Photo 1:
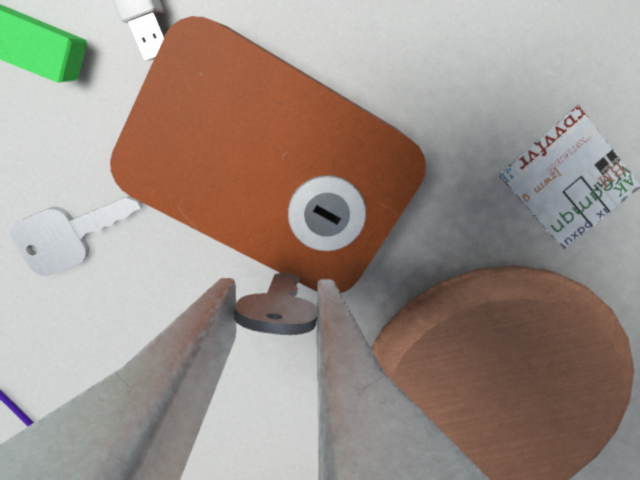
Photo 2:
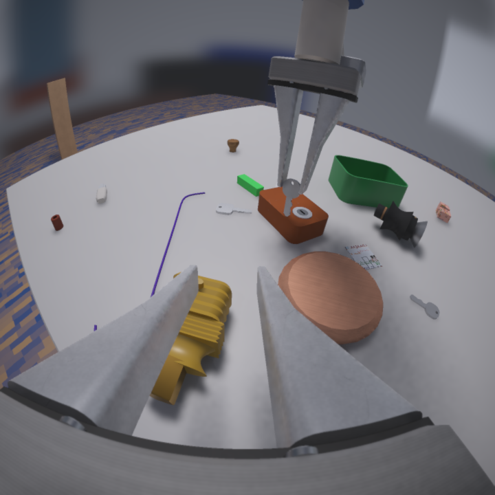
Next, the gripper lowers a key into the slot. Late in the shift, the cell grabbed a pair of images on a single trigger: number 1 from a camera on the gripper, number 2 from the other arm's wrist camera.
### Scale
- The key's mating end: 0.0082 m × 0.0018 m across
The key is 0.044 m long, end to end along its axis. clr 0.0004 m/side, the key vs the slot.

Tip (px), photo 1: (288, 275)
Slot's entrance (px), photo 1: (327, 214)
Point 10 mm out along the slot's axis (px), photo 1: (328, 224)
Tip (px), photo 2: (286, 216)
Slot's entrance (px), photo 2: (302, 212)
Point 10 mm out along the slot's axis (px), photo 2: (304, 205)
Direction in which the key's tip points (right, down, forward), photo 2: [-0.09, 0.82, 0.57]
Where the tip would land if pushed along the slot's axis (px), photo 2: (286, 216)
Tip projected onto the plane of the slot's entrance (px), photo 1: (288, 275)

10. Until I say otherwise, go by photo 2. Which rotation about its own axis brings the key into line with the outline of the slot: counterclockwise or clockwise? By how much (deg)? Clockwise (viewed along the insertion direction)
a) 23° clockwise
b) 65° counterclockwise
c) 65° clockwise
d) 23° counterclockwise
a

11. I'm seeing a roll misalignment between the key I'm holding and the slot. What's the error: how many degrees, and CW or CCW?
23° CCW

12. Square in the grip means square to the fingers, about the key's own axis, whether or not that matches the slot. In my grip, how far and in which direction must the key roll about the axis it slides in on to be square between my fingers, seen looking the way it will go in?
6° counterclockwise

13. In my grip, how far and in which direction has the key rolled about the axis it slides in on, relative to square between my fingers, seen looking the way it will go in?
6° clockwise

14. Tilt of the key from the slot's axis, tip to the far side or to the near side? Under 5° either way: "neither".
Near side

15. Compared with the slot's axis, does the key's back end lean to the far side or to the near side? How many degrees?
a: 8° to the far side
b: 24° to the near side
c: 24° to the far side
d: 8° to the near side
a

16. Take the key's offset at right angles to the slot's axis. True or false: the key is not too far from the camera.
True

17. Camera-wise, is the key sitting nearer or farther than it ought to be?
nearer

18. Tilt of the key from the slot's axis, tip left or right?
Right

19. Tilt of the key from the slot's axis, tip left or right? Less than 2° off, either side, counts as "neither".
neither

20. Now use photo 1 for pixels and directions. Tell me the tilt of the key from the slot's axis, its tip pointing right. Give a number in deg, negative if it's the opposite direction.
3

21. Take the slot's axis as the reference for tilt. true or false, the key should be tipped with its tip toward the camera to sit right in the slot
true

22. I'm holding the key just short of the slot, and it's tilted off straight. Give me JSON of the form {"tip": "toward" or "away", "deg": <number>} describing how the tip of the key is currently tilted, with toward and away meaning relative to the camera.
{"tip": "away", "deg": 7}
